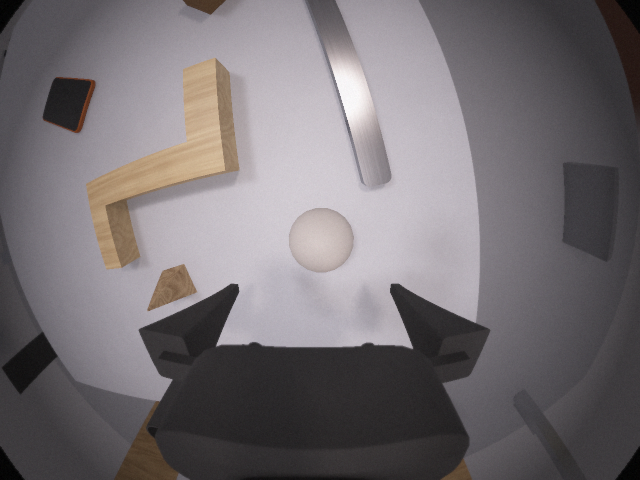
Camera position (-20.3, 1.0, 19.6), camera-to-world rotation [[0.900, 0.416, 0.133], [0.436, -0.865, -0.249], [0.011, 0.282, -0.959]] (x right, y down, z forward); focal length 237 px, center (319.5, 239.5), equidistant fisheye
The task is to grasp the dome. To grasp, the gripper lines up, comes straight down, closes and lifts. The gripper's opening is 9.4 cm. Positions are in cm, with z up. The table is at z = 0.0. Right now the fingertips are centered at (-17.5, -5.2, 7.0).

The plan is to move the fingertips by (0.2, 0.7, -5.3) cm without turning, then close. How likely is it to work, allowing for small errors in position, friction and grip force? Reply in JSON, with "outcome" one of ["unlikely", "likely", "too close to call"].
{"outcome": "unlikely"}

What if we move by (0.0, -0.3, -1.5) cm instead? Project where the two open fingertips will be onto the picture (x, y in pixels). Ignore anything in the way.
(244, 280) and (381, 280)

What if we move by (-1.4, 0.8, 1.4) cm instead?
(214, 278) and (385, 278)
